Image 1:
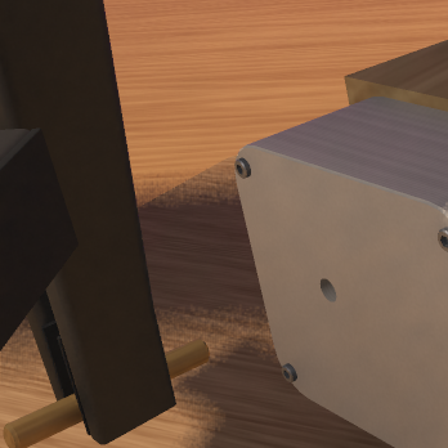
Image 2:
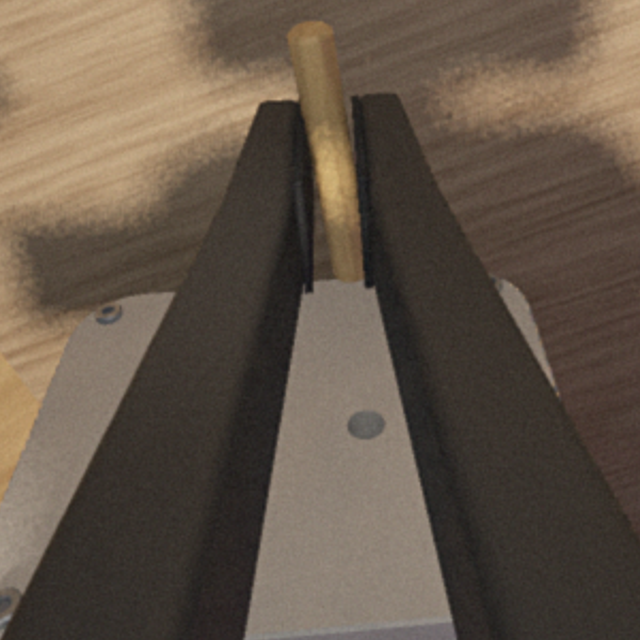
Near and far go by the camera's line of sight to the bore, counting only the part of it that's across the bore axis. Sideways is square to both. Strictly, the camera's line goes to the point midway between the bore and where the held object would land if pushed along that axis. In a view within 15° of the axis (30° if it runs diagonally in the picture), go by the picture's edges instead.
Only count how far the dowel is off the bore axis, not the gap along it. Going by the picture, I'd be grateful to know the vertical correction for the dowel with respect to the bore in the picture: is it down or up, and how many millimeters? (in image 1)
Down, 1.1 mm
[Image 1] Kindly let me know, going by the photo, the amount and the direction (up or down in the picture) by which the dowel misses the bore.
Up, 1.1 mm
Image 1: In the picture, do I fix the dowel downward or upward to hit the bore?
Fix it downward in the picture.
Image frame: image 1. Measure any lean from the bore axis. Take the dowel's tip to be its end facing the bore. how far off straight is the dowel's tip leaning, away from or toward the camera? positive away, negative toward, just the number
+7°
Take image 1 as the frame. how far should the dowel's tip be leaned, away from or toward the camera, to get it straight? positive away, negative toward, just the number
-7°
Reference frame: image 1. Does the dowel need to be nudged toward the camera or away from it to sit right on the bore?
Away from it
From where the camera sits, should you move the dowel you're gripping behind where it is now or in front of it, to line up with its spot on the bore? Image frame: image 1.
Behind
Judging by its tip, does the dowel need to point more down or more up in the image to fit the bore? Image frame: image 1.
up
